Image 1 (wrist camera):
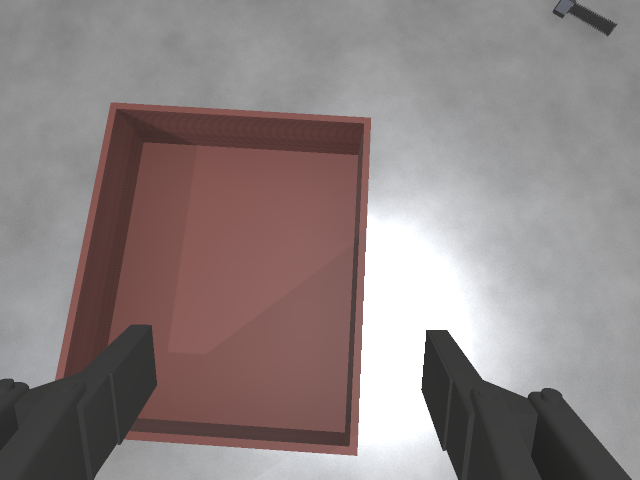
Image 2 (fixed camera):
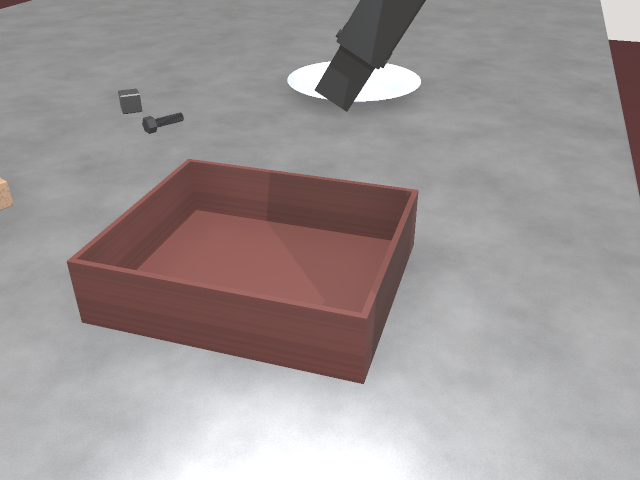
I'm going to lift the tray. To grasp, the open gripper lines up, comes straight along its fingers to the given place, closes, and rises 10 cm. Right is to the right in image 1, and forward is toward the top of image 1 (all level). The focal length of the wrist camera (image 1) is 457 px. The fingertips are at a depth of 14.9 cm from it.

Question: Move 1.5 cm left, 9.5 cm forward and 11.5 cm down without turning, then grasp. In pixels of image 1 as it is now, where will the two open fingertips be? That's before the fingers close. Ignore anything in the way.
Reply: (209, 199) and (350, 201)

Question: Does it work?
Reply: No.
